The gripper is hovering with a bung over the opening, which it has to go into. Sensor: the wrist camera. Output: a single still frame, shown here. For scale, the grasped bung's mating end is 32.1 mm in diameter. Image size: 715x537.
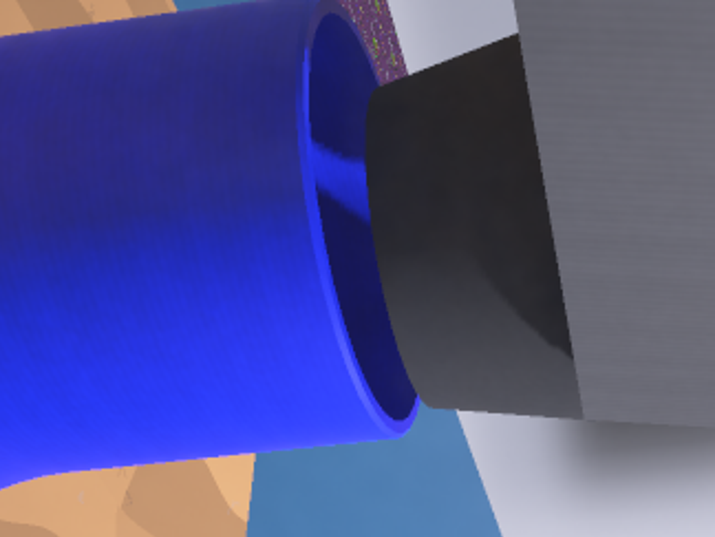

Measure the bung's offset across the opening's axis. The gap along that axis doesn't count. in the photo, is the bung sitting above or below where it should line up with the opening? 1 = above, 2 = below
2
